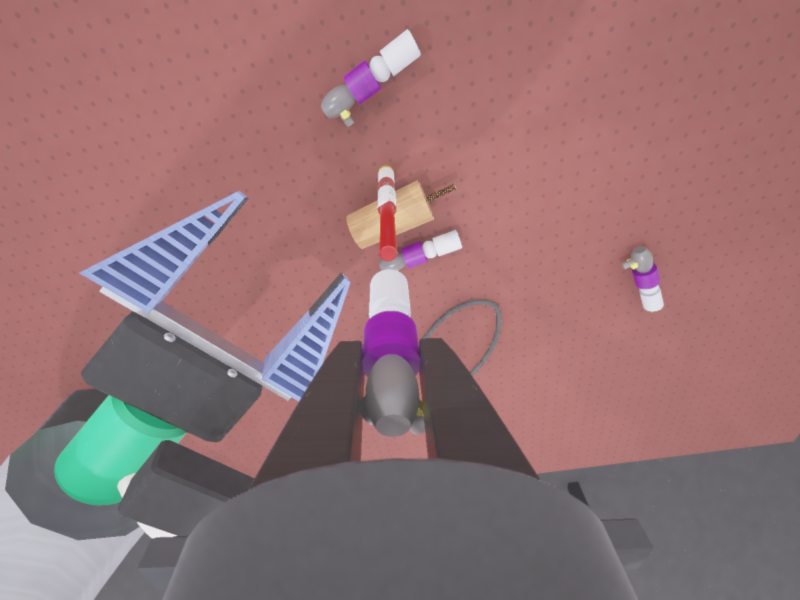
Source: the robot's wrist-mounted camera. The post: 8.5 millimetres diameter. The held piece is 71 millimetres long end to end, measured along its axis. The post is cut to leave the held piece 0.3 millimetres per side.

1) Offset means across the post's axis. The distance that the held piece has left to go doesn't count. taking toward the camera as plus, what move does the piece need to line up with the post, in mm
+3.6 mm
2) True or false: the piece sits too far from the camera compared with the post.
True
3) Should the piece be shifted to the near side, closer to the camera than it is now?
Yes
